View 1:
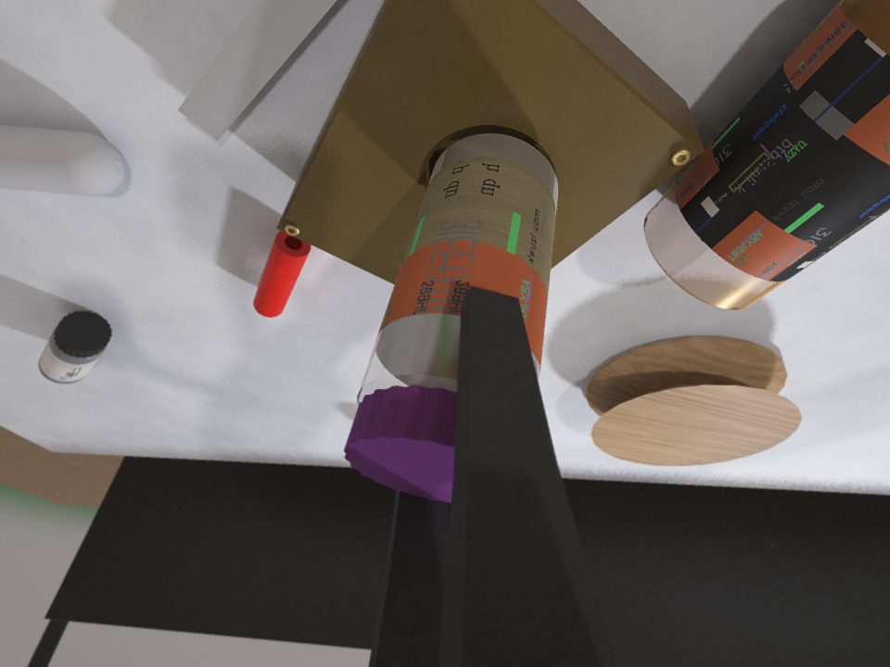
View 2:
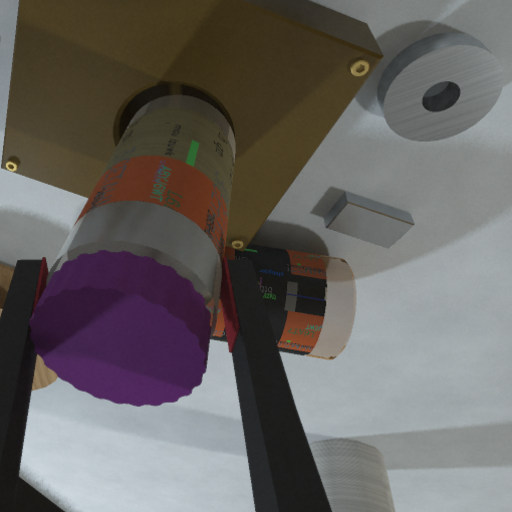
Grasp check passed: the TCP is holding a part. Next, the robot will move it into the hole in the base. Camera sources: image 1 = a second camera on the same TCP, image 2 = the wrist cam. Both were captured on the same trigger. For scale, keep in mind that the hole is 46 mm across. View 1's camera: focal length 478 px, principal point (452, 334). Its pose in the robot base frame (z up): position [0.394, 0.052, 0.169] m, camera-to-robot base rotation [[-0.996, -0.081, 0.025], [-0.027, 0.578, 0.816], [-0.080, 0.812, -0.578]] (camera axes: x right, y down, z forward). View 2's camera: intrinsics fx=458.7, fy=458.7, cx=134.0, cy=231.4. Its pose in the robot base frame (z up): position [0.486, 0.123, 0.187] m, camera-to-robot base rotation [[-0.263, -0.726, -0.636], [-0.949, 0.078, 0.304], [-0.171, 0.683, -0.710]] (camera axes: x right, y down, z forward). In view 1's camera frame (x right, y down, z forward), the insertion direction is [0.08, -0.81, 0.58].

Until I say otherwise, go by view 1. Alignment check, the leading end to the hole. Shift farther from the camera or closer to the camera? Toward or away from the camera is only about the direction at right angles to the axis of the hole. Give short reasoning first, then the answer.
View 1: leading end at (494, 187), hole at (486, 189)
View 2: leading end at (179, 146), hole at (172, 138)
Let g be the gap along the axis, d the offset away from view 1's camera, and s the offset to the right in view 1
s ≈ 2.7 mm
In view 1 it looks -0.7 mm out along the axis: 0.61 g + 0.79 d - 0.01 s = -0.7
In view 2 it looks 3.5 mm across the axis (right is positive): -0.91 d + 0.42 s = 3.5
Solving: g = 2.3 mm, d = -2.6 mm
=> Farther
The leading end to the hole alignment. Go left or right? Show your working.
Leading end at (494, 187), hole at (486, 189)
Gap along the axis ≈ 2.4 mm
Pushed straight in, it lands at (494, 183)
Its miss has a component of 7.4 px right
Scale that way ≈ 2.78 px/mm
Offset = 7.4 / 2.78 = 2.7 mm
=> Left
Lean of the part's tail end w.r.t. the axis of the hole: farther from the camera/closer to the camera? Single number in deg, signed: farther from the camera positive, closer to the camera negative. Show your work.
If it were straight, the part would be seen about 37° from end-on
It's seen about 39° from end-on
Its tail end leans 39 - 37 = 2° farther from the camera, so its leading end points closer to the camera
=> 2
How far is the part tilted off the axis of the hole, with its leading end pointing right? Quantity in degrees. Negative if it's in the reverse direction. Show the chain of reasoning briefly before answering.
Leading end at (494, 187)
50 mm back along its center line: (471, 295)
If it were straight, that would be at (489, 295)
The difference has a component of 18.4 px left
At about 3.38 px/mm, that's 18.4 / 3.38 = 5.4 mm
Its tail end leans asin(5.4 / 50) = 6° that way, so its leading end points right
=> 6
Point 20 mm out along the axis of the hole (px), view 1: (484, 226)
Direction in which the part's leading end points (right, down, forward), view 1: [0.19, -0.81, 0.55]
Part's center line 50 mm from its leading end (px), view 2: (157, 216)
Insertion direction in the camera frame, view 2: [0.17, -0.68, 0.71]
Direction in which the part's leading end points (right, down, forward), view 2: [0.22, -0.60, 0.77]
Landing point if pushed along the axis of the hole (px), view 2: (180, 143)
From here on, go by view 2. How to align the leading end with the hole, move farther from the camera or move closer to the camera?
Closer
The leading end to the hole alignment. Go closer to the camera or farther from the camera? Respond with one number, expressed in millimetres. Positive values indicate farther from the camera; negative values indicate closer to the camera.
-1.4
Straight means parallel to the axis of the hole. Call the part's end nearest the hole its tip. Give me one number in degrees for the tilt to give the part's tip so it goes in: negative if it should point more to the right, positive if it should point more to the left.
+3°
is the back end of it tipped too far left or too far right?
left
